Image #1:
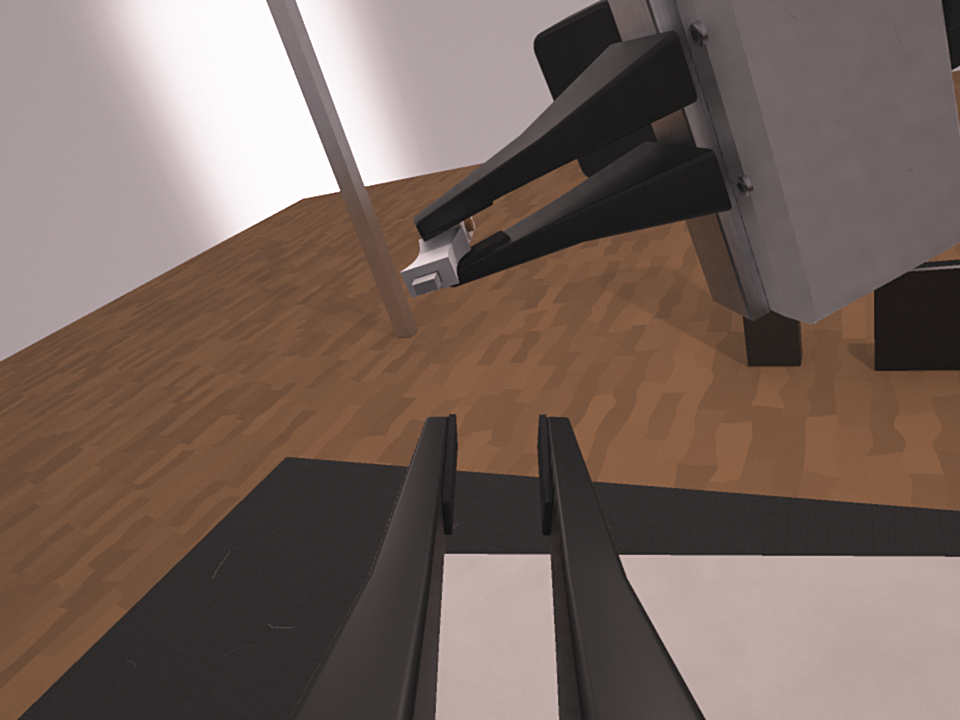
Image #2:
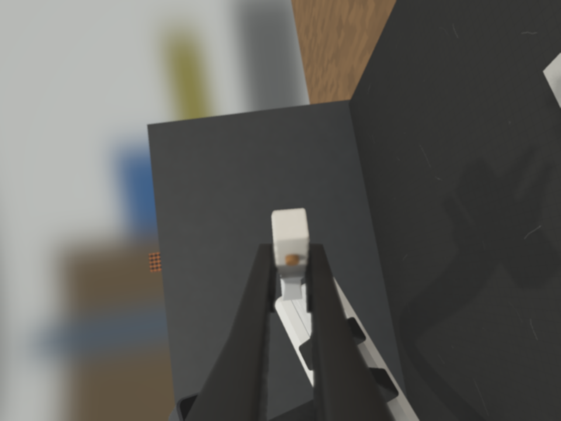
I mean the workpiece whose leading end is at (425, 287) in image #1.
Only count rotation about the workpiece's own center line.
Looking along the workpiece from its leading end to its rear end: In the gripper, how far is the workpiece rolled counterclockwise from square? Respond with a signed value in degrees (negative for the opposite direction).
-6

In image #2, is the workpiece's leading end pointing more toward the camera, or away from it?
Away
